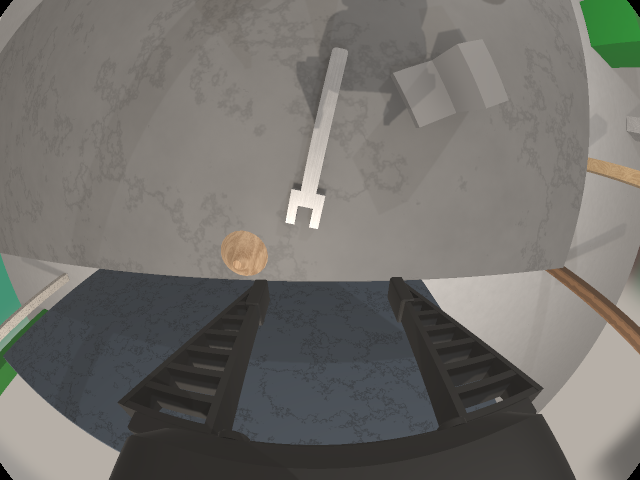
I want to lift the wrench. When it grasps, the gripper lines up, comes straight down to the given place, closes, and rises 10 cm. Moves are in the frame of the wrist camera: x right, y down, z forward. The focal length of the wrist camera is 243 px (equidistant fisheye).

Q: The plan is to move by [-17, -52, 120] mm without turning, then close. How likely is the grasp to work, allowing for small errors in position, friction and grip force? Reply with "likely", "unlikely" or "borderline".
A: borderline
